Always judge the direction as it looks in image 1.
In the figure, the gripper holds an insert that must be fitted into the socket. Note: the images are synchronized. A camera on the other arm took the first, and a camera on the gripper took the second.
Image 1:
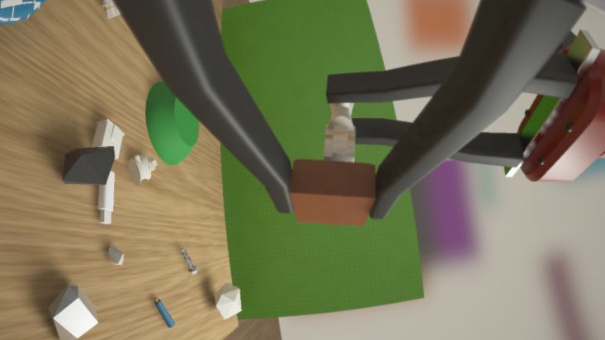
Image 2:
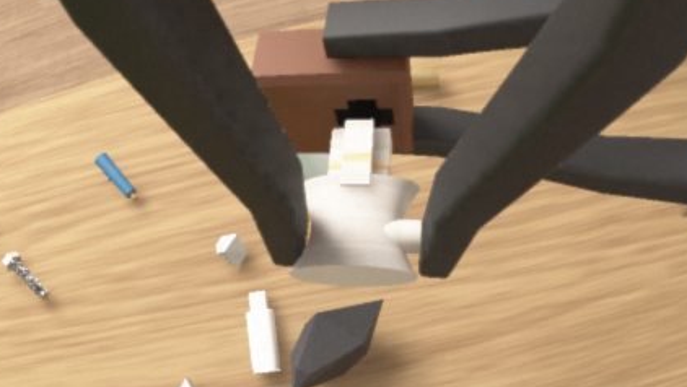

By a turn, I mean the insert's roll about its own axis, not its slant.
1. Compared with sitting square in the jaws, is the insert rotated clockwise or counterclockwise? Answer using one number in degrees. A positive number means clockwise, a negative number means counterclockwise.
8
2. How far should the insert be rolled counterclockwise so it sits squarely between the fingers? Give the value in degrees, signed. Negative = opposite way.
8
